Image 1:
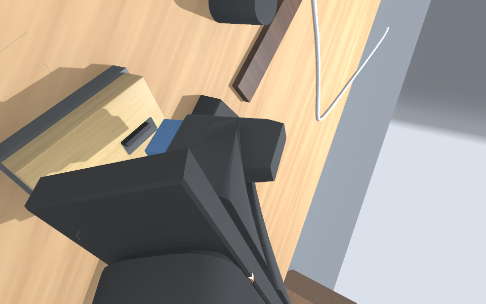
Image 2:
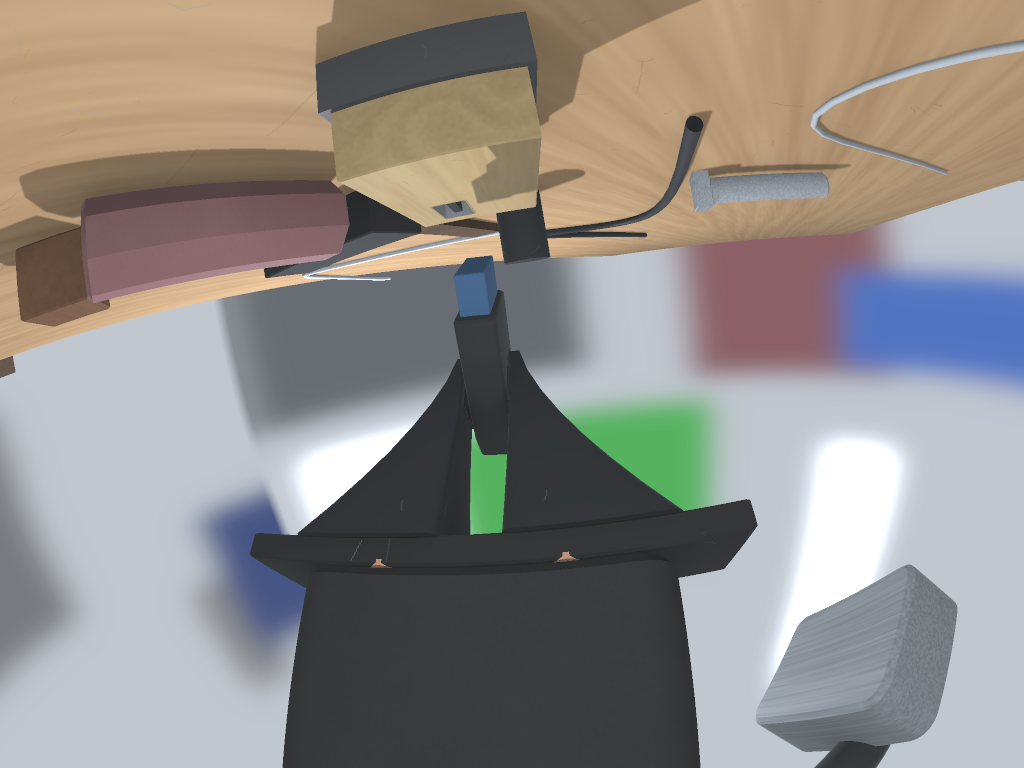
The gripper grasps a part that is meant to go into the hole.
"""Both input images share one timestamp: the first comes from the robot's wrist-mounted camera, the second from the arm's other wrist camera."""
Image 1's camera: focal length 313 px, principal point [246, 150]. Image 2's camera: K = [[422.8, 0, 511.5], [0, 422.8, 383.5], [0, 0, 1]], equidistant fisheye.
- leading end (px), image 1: [157, 139]
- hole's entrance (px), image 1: [140, 135]
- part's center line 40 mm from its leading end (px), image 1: [253, 149]
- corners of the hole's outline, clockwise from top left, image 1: [120, 142], [150, 116], [158, 129], [129, 155]
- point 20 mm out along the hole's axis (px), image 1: [171, 147]
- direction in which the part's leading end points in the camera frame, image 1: [-0.94, -0.09, 0.34]
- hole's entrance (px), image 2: [454, 210]
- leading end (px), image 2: [474, 264]
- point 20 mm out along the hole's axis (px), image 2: [468, 290]
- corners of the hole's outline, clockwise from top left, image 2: [431, 207], [464, 200], [474, 213], [446, 218]
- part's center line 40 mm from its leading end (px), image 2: [495, 406]
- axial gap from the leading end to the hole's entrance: 14.1 mm
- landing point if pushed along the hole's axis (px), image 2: [464, 207]
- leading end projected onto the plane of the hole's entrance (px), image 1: [136, 131]
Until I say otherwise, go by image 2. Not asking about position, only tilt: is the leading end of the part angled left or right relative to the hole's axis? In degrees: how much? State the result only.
right, 1°
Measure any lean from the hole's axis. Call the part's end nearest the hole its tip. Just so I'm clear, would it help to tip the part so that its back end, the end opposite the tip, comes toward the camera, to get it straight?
Yes
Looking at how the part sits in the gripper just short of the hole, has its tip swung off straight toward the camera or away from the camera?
Its tip has swung 17° toward the camera.
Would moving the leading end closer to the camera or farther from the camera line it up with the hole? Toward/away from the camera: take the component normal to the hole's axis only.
farther
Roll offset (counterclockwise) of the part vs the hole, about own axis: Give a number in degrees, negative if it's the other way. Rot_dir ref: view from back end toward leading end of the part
4
